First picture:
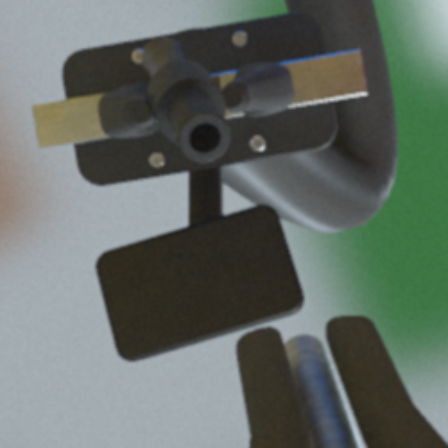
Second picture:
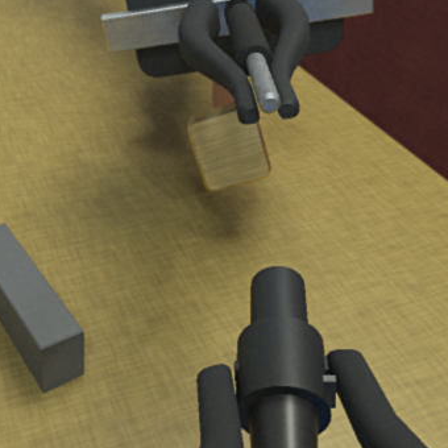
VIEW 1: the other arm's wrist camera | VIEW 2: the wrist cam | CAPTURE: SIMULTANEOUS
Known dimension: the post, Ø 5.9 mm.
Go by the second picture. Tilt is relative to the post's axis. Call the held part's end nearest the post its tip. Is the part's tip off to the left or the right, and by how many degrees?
The right, 7°

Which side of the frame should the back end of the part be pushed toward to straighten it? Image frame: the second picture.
Right

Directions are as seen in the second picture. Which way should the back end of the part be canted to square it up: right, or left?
It should be canted right.

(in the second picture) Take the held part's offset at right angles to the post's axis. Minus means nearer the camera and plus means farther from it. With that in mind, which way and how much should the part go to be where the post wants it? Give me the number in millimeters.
-9.3 mm

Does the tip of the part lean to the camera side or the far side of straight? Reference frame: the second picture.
It leans to the camera side, by 4°.

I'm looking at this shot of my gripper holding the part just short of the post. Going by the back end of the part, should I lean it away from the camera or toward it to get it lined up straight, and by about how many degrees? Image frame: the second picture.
Toward the camera, 4°

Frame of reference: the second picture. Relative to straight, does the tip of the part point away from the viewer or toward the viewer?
toward

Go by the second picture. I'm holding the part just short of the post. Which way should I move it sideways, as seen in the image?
Right.

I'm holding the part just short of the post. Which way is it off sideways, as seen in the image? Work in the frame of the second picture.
Left.

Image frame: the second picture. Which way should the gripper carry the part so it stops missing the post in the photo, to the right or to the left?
It should carry it to the right.
